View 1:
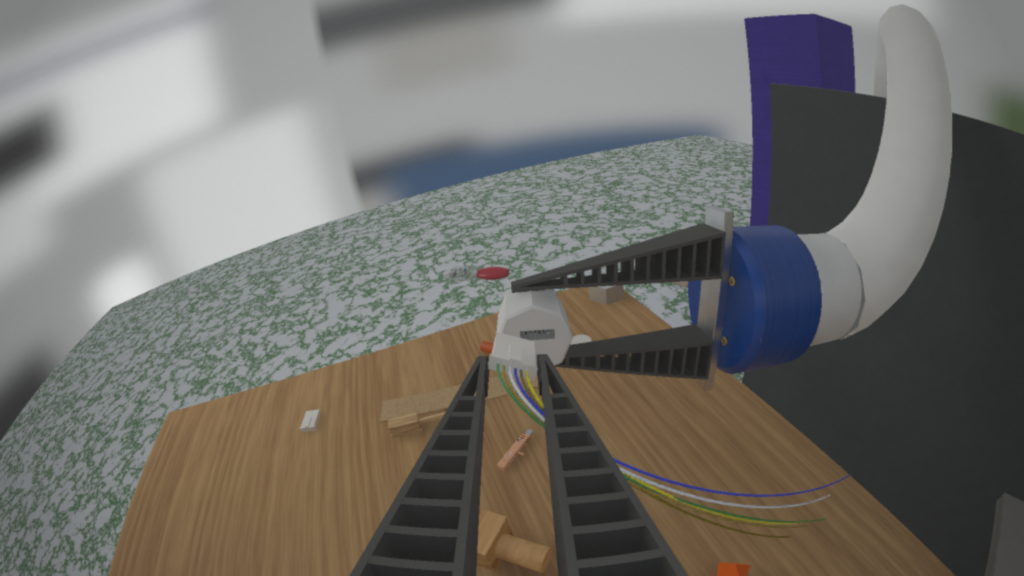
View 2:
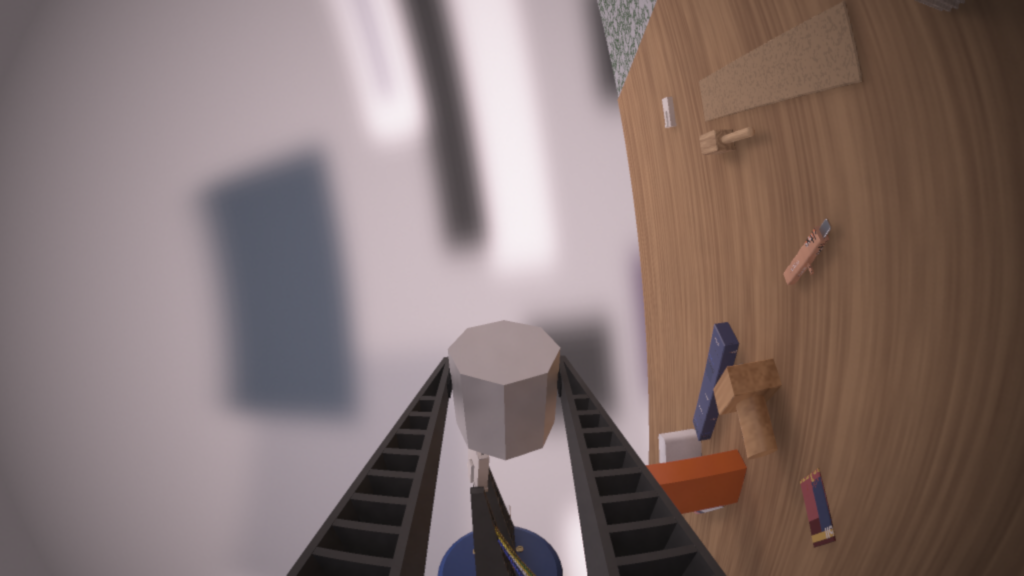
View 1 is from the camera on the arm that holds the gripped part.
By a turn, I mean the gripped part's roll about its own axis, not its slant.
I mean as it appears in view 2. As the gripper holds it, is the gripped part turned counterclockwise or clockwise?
counterclockwise

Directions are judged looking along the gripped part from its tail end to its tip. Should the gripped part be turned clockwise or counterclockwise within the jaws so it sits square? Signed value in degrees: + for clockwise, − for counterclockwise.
-16.9

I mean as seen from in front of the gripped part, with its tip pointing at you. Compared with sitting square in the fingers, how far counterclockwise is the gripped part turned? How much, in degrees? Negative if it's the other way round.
16.9

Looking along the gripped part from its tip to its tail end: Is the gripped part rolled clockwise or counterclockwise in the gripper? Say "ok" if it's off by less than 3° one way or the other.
counterclockwise
